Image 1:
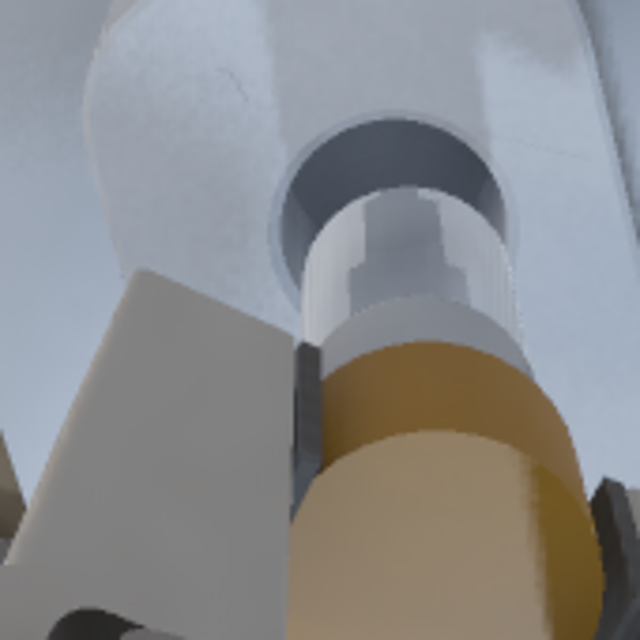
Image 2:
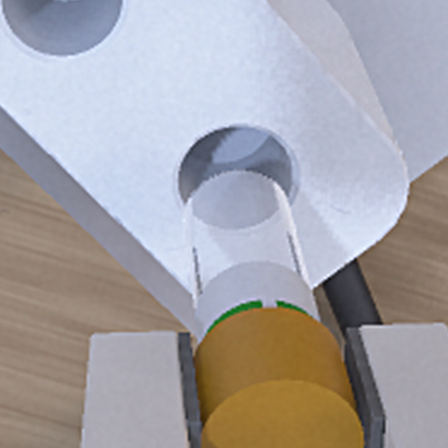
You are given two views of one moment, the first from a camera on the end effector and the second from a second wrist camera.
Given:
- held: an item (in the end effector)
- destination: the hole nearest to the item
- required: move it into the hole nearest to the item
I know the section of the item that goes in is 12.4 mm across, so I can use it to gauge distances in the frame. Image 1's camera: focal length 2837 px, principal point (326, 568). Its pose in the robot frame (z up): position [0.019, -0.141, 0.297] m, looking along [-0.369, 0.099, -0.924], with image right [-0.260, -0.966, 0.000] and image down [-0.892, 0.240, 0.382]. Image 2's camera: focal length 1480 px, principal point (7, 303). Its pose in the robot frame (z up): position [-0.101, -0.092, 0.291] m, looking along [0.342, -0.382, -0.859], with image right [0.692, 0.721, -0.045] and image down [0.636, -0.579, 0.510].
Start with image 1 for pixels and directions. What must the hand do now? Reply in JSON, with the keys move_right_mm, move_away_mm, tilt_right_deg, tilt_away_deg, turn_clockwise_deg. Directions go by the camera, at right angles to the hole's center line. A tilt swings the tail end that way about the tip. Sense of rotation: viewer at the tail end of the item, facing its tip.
{"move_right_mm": -0.5, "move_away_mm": -0.6, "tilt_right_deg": 0, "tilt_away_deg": 0, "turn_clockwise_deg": 0}
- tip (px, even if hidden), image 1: (406, 284)
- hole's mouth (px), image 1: (393, 233)
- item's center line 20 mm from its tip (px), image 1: (416, 395)
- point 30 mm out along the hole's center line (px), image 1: (406, 390)
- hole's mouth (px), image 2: (235, 181)
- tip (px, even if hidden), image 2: (236, 214)
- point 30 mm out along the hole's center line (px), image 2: (260, 306)
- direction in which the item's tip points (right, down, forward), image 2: [0.04, -0.51, 0.86]
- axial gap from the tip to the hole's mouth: 9.1 mm
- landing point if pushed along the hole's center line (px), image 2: (229, 180)
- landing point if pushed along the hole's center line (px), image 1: (403, 242)
